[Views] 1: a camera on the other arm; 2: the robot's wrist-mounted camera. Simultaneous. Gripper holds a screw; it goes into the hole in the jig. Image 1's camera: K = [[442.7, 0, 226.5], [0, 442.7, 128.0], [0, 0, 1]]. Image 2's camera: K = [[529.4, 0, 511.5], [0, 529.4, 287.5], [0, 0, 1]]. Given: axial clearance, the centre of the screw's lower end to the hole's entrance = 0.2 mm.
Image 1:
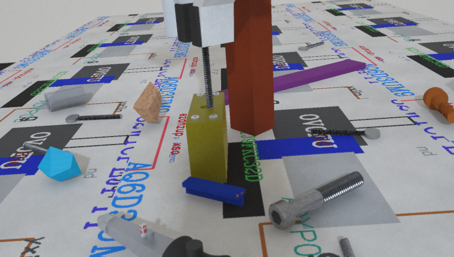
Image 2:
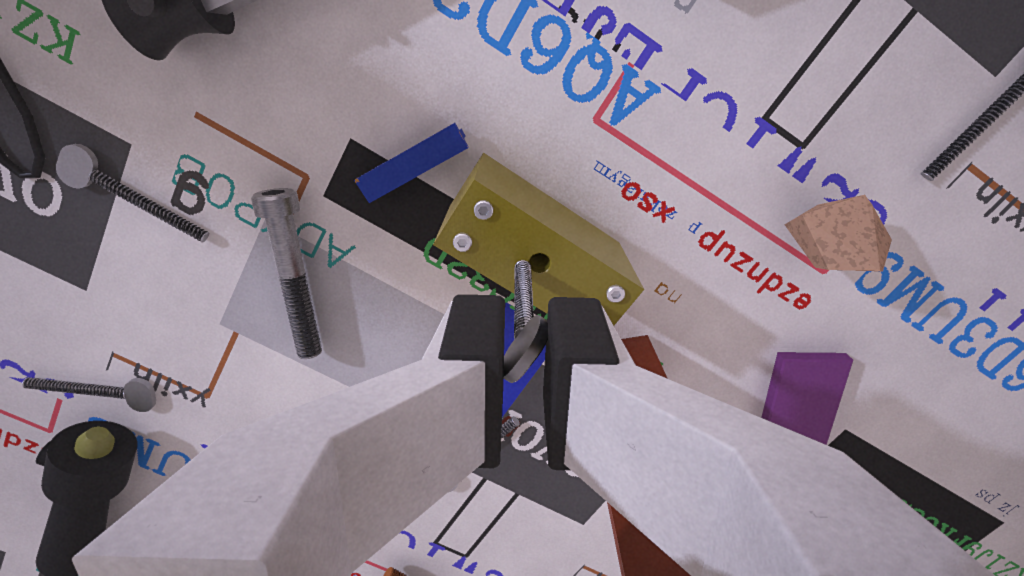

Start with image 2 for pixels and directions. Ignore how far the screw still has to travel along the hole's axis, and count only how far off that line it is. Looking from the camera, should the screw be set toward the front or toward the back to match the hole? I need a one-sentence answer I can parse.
It should be set toward the front.
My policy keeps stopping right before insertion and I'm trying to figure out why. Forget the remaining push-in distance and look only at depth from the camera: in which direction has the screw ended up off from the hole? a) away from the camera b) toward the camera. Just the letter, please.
a
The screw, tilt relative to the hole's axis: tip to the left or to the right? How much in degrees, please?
0°
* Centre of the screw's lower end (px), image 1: [210, 107]
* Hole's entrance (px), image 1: [205, 106]
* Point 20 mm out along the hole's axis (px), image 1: [202, 72]
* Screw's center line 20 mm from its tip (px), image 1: [207, 72]
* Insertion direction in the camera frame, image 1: [0.07, 0.93, 0.37]
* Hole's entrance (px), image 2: [539, 263]
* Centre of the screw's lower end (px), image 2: [522, 267]
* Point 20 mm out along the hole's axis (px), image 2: [543, 298]
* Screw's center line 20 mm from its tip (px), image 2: [523, 302]
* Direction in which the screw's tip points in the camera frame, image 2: [0.01, -0.41, 0.91]
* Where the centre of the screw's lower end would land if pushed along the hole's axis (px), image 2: [522, 267]
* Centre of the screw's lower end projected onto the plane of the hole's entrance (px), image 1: [210, 108]
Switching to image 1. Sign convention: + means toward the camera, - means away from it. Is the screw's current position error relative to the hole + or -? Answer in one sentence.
The error is +.
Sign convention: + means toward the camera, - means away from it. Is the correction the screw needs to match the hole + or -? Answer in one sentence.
The correction is -.
